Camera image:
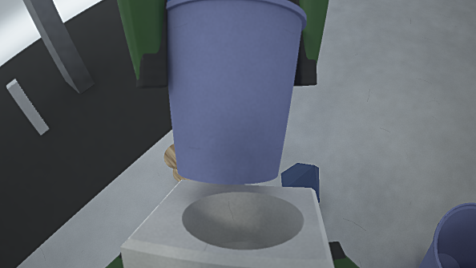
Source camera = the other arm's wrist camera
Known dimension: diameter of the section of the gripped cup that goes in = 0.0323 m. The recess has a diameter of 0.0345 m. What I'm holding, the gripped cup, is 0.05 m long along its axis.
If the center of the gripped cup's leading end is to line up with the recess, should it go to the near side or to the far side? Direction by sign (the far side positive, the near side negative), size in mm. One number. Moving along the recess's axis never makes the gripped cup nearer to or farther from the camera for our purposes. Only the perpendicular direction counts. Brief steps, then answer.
Tip at (227, 172), recess at (243, 216)
Gap along the axis ≈ 7.6 mm
Pushed straight in, it lands at (227, 194)
Its miss has a component of 21.5 px to the far side
Scale that way ≈ 1.41 px/mm
Offset = 21.5 / 1.41 = 15.2 mm
Answer: -15.2

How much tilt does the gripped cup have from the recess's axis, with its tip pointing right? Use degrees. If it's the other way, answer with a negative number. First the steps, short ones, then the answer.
Tip at (227, 172)
50 mm back along its center line: (232, 20)
If it were straight, that would be at (230, 14)
The difference has a component of 2.0 px right
At about 3.13 px/mm, that's 2.0 / 3.13 = 0.6 mm
Its back end leans asin(0.6 / 50) = 1° that way, so its tip points left
Answer: -1

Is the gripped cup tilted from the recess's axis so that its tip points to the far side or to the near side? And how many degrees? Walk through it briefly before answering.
If it were straight, the gripped cup would be seen about 70° from end-on
It's seen about 79° from end-on
Its back end leans 79 - 70 = 9° to the far side, so its tip points to the near side
Answer: 9° to the near side
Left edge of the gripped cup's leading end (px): (178, 170)
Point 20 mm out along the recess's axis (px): (245, 148)
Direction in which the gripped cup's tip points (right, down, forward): [-0.03, 1.00, -0.04]
